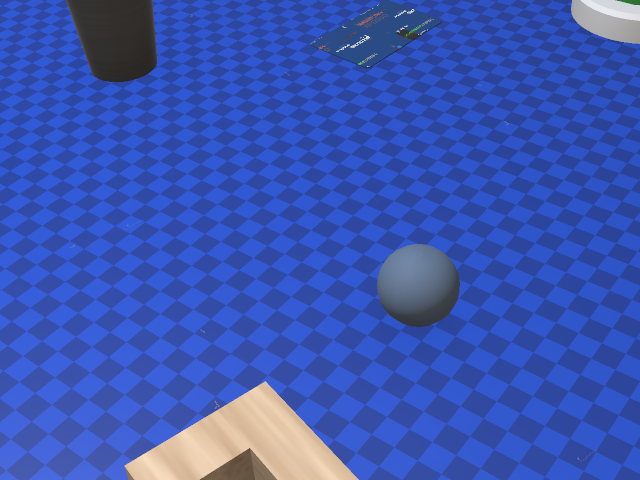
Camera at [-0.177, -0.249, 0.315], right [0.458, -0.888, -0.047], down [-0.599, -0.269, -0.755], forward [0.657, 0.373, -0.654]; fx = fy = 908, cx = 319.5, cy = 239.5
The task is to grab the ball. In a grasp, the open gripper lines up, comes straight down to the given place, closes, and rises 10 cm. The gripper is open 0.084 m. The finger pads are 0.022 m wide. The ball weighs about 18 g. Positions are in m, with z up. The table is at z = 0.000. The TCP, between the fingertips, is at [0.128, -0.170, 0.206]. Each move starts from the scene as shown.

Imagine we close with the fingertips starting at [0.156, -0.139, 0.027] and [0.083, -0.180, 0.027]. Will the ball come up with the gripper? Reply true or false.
false

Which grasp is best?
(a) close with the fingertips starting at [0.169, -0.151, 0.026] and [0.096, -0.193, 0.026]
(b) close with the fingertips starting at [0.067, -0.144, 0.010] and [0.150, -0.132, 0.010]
(b)

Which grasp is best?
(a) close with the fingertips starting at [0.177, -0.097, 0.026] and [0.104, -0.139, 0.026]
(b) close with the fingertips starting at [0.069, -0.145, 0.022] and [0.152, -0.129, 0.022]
(b)

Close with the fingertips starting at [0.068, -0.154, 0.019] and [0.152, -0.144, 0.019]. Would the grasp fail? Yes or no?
No
